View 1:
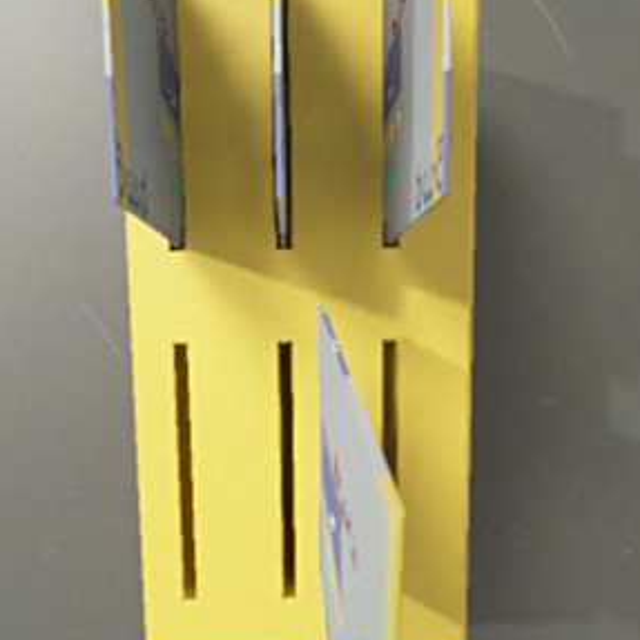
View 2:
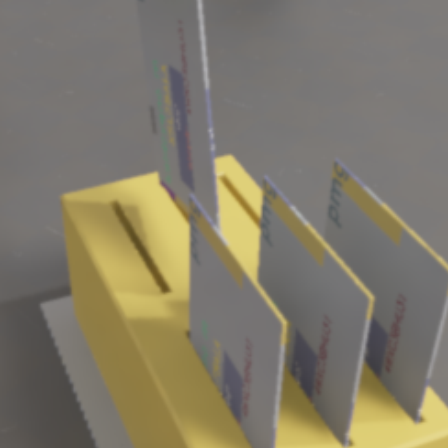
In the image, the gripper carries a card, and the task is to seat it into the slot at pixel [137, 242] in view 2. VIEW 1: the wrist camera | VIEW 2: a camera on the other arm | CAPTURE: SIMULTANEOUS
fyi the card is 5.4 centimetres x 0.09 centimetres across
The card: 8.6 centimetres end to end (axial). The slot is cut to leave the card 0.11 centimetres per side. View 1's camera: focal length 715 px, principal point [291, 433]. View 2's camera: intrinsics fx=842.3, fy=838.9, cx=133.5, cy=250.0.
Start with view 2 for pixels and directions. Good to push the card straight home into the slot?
No. Tilt the card's back end 4.7° right and 10.2° towards the camera, pivoting on its tip. Move the card 17.4 mm left and 3.1 mm away from the camera. Then slide it straight in.
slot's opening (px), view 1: [390, 472]
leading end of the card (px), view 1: [320, 443]
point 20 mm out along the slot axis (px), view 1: [404, 494]
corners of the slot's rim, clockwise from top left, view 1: [383, 340], [398, 339], [396, 598], [382, 598]
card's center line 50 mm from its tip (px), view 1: [344, 581]
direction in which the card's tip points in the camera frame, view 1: [-0.02, -0.34, 0.94]
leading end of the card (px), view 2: [188, 213]
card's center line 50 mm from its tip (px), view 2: [172, 67]
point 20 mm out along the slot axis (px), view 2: [135, 195]
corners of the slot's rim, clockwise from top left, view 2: [108, 200], [116, 198], [171, 291], [162, 293]
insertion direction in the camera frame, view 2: [0.05, 0.78, 0.63]
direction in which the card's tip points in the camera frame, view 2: [0.13, 0.87, 0.47]
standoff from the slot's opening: 14.4 mm
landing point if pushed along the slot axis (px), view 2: [188, 246]
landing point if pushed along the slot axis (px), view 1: [317, 432]
